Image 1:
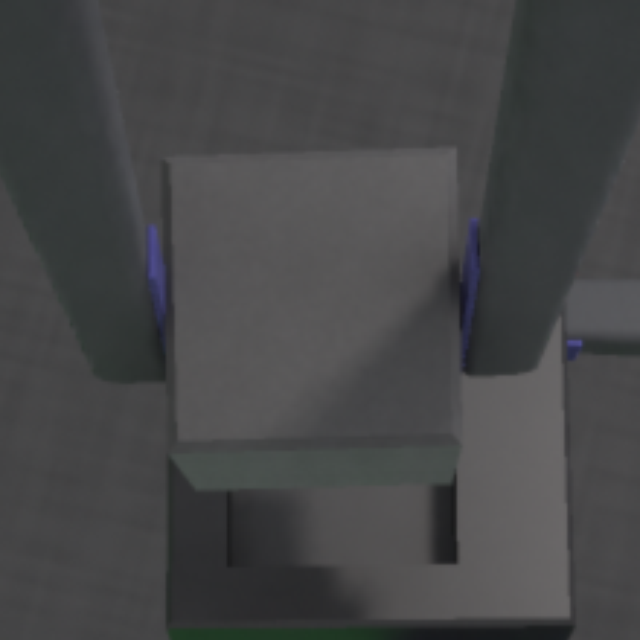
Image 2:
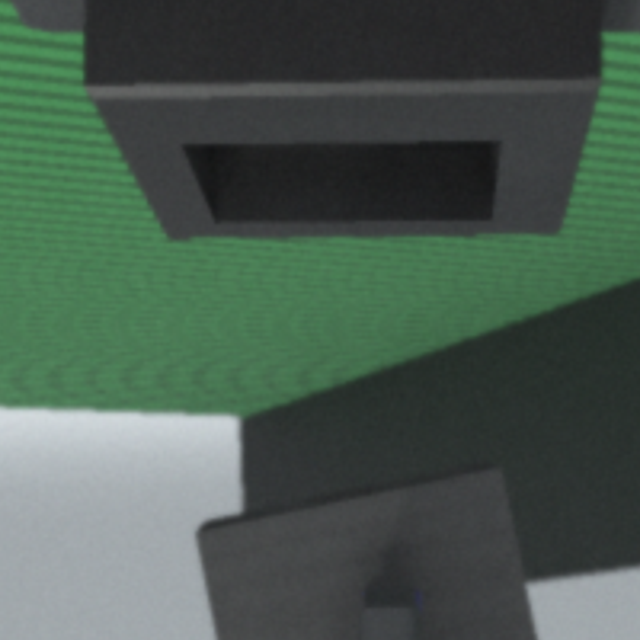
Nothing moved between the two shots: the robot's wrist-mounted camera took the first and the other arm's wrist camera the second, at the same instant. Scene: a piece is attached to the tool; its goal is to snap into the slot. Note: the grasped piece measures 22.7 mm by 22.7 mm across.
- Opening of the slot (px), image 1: (341,455)
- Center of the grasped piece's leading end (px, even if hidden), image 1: (321,360)
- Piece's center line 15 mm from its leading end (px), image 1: (314,322)
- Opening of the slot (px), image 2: (347,185)
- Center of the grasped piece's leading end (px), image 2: (352,501)
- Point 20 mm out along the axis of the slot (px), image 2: (348,437)
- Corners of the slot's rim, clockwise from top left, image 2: (181,144), (502,140), (491,220), (215,223)
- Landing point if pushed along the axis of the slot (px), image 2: (351,191)
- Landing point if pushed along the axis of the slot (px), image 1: (322,458)
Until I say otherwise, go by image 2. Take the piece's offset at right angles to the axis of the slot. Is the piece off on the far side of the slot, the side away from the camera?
Yes
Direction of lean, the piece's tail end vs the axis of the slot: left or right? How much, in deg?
11.7° right
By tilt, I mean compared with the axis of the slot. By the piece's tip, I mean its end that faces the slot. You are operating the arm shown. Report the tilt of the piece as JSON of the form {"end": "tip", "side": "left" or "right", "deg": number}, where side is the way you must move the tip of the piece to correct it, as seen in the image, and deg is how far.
{"end": "tip", "side": "right", "deg": 11.7}
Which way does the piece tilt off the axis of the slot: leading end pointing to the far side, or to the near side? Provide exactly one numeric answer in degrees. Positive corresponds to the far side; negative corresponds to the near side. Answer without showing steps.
-1.1
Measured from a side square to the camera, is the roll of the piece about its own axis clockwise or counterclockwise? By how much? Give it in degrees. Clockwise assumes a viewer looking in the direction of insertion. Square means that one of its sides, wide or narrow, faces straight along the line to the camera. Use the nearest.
1.7° counterclockwise
